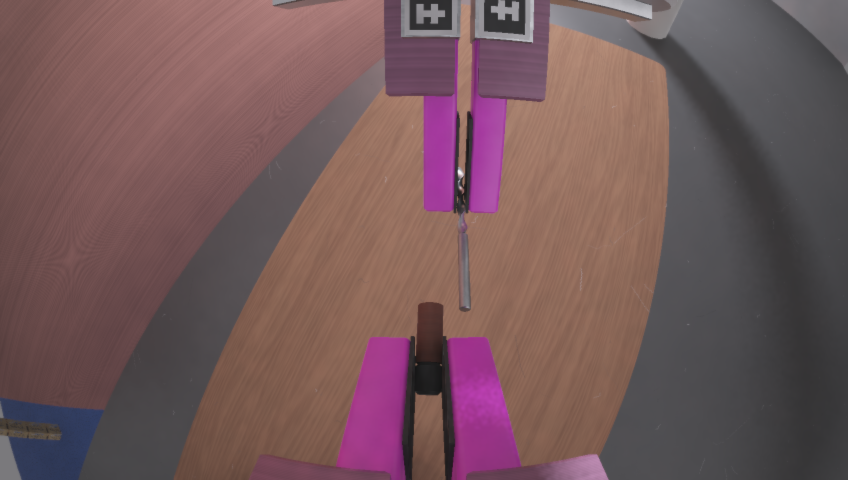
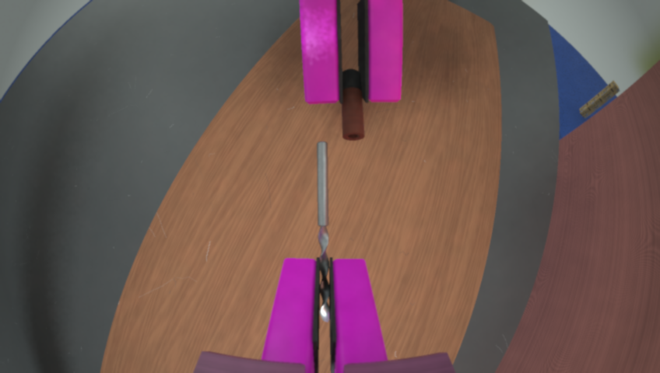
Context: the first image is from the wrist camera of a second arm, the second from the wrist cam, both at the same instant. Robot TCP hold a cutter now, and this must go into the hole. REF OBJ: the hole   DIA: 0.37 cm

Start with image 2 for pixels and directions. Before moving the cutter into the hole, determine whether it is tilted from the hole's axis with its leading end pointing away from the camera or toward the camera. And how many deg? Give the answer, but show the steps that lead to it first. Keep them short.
If it were straight, the cutter would be seen about 70° from end-on
It's seen about 77° from end-on
Its tail end leans 77 - 70 = 7° away from the camera, so its leading end points toward the camera
Final answer: toward, 7°
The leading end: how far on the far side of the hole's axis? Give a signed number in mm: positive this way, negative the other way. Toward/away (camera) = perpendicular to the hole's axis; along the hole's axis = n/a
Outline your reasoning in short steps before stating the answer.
Image 2: leading end at (322, 142), hole at (353, 136)
Image 1: leading end at (465, 309), hole at (430, 306)
Let g be the gap along the axis, d the offset away from image 2's camera, and s the offset to the right in image 2
s ≈ -9.8 mm
In image 2 it looks 1.4 mm out along the axis: 0.93 g + 0.36 d + 0.02 s = 1.4
In image 1 it looks -0.9 mm out along the axis: 0.95 g - 0.31 d + 0.01 s = -0.9
Solving: g = 0.3 mm, d = 3.6 mm
Final answer: 3.6
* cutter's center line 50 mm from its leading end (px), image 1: (460, 185)
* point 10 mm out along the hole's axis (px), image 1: (431, 272)
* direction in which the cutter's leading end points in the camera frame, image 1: [-0.03, 0.78, -0.63]
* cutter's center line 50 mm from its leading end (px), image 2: (324, 296)
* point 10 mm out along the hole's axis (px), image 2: (354, 168)
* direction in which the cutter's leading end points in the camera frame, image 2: [-0.01, -1.00, 0.10]
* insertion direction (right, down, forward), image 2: [-0.02, -0.98, 0.22]
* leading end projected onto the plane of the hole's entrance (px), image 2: (322, 141)
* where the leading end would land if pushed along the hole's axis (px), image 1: (465, 310)
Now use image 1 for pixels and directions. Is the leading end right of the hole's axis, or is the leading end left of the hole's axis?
right
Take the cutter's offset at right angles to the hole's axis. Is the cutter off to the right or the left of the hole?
It's off to the right.
